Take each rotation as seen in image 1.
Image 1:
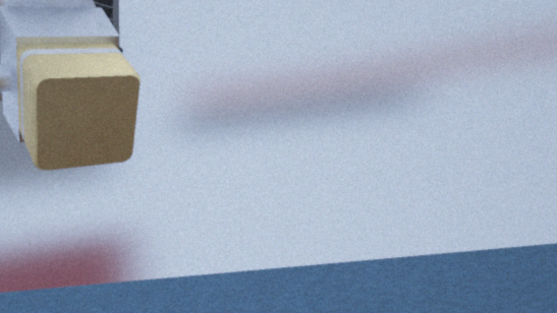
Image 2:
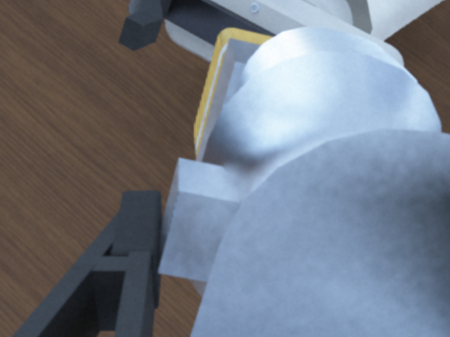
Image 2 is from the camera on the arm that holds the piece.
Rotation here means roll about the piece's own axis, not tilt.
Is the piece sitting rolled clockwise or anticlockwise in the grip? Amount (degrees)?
14.4° anticlockwise
